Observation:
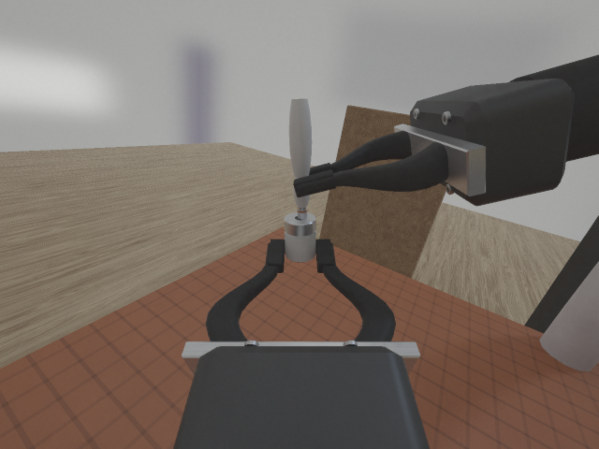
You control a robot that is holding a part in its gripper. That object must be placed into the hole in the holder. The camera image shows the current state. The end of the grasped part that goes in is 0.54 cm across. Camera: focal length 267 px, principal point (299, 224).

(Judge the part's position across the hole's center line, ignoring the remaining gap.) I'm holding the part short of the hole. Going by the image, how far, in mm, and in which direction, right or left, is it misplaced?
1.2 mm, right

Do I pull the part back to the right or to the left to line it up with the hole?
left
